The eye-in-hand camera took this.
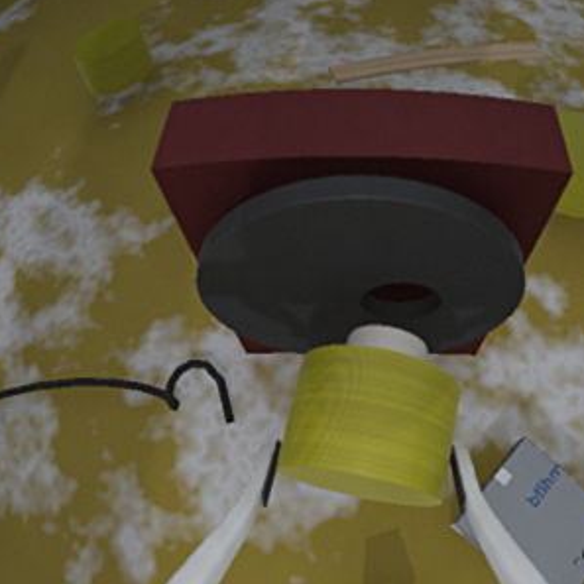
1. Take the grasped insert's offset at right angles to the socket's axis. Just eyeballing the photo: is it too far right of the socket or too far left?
It's too far left.
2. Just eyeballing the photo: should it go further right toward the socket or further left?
It should go further right.
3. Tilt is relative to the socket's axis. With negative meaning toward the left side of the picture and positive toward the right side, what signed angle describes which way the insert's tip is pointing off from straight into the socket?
+11°
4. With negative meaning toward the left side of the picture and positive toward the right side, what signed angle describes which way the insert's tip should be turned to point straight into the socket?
-11°
